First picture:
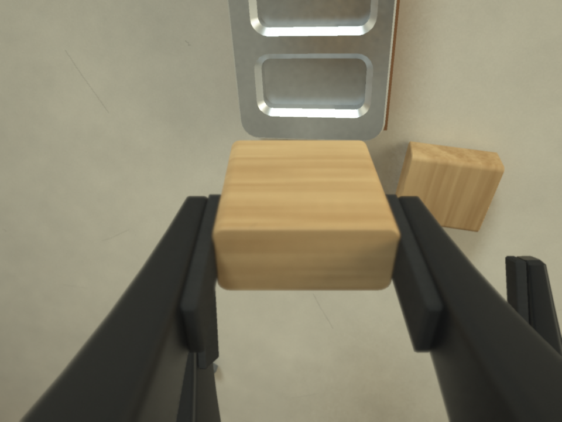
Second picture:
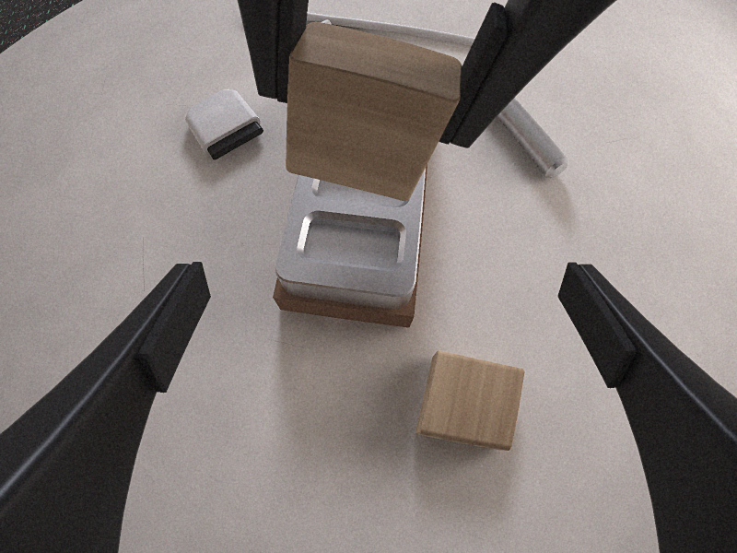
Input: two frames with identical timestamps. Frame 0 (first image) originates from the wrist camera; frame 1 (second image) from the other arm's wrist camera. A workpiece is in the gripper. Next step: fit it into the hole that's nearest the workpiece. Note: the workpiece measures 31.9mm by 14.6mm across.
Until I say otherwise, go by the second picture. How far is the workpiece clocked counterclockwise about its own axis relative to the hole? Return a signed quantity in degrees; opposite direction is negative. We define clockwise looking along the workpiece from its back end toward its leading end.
-3

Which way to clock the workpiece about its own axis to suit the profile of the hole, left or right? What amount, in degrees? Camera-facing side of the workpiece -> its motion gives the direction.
right, 3°

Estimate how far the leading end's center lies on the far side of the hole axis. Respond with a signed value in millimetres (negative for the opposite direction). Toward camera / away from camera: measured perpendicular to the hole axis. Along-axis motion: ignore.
-4

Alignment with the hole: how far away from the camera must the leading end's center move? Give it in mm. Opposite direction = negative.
4

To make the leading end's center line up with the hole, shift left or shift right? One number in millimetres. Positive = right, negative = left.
-1

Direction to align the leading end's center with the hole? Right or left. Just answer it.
left

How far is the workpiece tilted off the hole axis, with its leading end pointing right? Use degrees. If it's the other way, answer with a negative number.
-10

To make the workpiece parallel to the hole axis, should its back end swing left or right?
left

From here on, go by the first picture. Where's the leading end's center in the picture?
[298, 167]

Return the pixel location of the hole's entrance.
[312, 86]

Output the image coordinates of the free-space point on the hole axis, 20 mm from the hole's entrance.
[305, 109]

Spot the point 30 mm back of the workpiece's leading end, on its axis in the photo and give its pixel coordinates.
[304, 244]

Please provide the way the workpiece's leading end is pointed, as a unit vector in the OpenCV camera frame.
[0.00, -0.56, 0.83]

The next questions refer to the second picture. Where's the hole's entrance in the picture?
[352, 239]

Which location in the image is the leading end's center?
[352, 164]

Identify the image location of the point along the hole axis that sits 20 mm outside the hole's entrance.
[350, 210]

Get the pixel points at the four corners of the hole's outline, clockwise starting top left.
[310, 214], [401, 225], [396, 267], [300, 254]

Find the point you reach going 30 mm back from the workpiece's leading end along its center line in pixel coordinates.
[375, 74]

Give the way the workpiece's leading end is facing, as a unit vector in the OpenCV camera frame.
[-0.18, 0.37, 0.91]

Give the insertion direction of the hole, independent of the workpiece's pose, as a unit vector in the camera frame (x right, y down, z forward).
[-0.01, 0.38, 0.92]

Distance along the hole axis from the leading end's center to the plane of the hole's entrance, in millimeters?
48 mm

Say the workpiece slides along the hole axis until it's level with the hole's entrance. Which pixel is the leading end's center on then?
[355, 248]

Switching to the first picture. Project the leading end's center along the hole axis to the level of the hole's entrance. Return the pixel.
[317, 96]

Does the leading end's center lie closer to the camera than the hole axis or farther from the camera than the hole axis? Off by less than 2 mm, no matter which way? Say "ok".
farther
